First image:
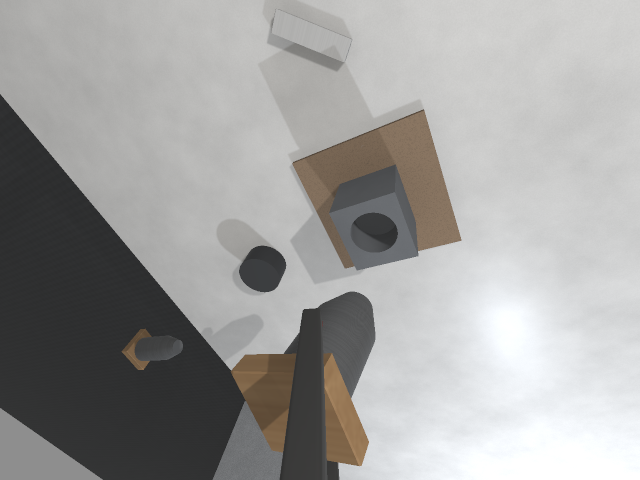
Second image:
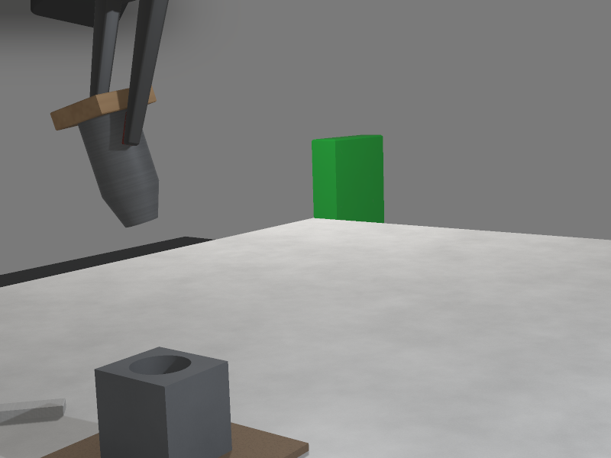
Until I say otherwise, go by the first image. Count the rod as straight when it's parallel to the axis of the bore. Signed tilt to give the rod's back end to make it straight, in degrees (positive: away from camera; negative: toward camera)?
+7.4°

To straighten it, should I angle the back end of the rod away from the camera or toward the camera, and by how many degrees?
Away from the camera, 7.4 degrees

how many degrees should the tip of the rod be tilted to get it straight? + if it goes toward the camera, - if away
+7.4°

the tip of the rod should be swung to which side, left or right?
left

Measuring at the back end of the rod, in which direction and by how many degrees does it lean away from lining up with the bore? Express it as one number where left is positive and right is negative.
+12.9°

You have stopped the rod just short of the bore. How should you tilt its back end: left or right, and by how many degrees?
Right, 12.9°

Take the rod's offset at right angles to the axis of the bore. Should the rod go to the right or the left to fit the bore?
It should go to the right.

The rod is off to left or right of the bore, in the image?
Left

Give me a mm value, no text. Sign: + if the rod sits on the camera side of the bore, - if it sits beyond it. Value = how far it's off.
3.5

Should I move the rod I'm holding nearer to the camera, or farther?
I should move it farther.

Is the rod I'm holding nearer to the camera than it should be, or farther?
It's nearer than it should be.
